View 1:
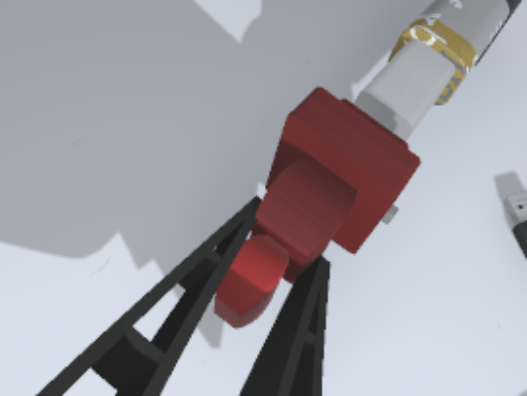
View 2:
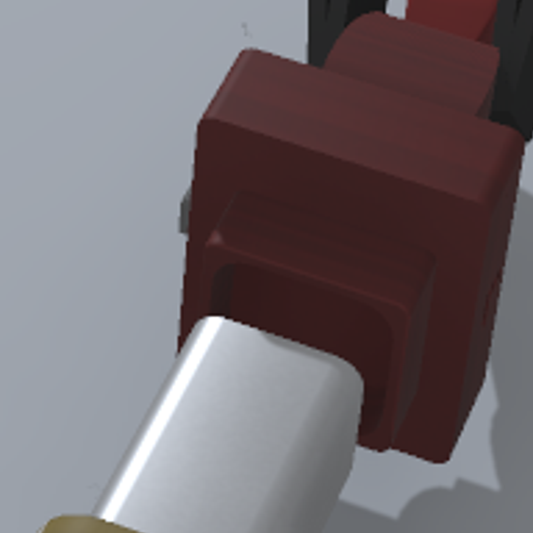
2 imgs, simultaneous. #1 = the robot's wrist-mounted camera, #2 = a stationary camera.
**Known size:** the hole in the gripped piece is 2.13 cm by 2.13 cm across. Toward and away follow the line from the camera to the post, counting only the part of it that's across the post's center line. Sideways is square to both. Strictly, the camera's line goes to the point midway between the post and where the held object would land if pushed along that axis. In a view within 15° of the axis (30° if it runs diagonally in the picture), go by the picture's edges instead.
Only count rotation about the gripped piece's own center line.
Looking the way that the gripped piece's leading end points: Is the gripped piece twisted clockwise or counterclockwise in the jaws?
Counterclockwise

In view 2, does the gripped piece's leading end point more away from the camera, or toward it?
Toward

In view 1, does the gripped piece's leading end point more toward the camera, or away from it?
Away
